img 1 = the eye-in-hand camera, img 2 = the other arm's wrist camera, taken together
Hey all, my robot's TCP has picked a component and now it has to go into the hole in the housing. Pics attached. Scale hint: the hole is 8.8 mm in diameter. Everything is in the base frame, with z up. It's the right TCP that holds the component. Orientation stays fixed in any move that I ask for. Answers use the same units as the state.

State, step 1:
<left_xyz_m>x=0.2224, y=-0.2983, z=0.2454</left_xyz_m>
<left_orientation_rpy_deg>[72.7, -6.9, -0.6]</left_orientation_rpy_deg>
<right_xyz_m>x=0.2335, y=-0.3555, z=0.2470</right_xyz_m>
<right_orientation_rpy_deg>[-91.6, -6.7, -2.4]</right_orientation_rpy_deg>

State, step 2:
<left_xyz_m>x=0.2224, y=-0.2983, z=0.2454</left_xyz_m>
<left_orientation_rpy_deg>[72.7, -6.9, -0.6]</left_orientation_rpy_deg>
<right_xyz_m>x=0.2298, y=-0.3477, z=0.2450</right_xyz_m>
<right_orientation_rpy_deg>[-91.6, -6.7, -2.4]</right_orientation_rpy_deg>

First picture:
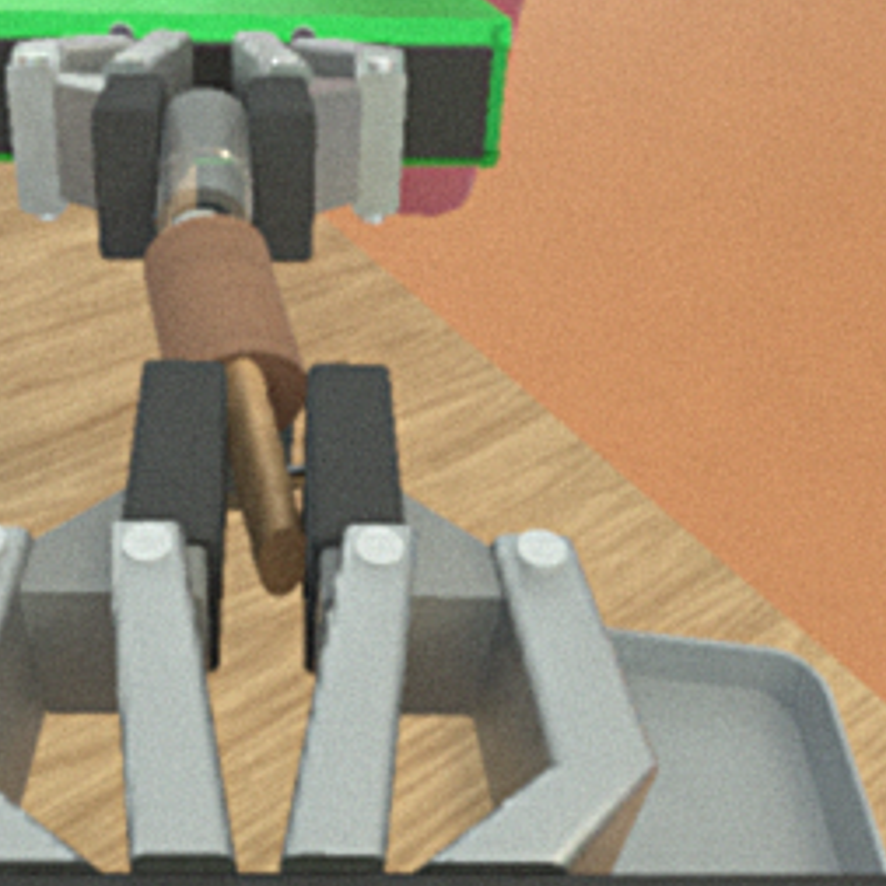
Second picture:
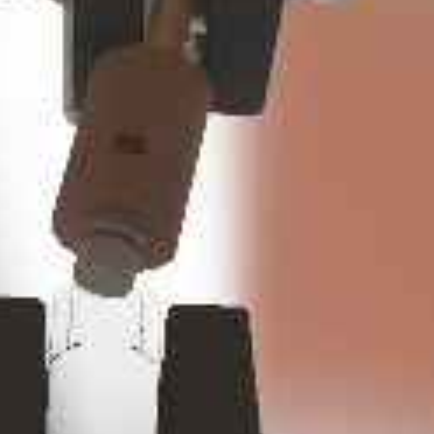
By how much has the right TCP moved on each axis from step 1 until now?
x=-0.0037, y=0.0078, z=-0.0020

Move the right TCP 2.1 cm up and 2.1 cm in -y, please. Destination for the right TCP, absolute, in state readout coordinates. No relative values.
x=0.2298, y=-0.3687, z=0.2660
